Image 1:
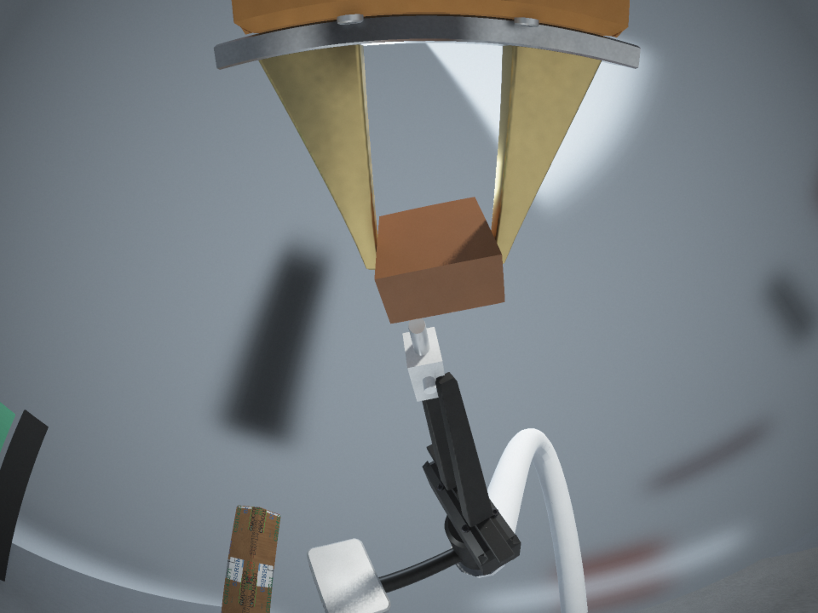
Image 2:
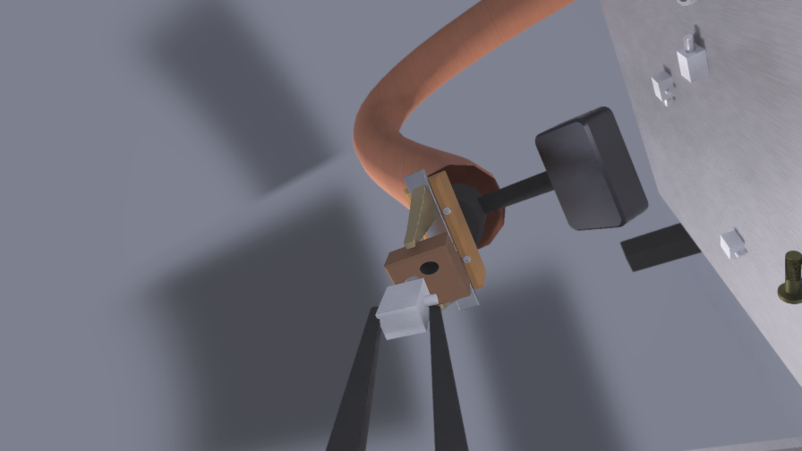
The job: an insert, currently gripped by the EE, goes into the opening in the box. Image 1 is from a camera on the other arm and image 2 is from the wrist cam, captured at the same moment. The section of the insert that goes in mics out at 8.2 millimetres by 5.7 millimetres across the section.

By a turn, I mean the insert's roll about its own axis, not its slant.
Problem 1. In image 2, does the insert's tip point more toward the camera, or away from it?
away
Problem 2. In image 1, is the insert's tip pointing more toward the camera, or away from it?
toward
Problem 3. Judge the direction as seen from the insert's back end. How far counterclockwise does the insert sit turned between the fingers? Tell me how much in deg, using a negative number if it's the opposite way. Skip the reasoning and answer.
18
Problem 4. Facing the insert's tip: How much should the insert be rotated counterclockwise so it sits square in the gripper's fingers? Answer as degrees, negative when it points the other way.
18
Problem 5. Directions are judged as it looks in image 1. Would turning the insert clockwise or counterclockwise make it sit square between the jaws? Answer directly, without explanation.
counterclockwise
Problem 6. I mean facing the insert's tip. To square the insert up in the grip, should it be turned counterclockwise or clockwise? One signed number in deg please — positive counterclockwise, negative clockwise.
18
